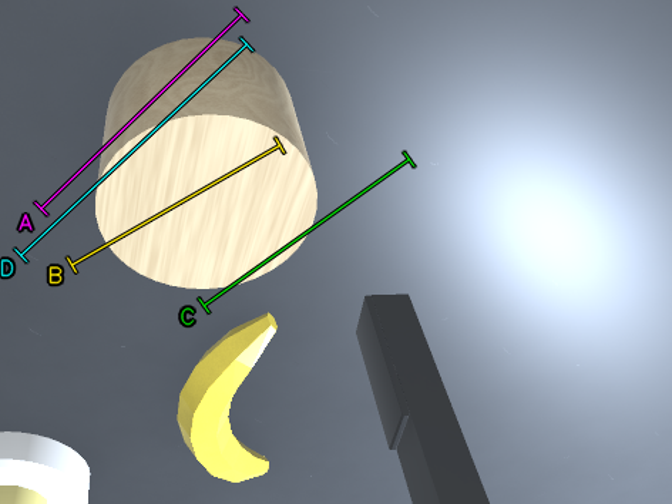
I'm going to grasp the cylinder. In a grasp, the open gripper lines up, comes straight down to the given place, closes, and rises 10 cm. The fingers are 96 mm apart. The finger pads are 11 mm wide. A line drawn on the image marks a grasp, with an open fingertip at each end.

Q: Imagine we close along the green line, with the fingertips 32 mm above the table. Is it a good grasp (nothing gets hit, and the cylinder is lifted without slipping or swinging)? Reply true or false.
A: false
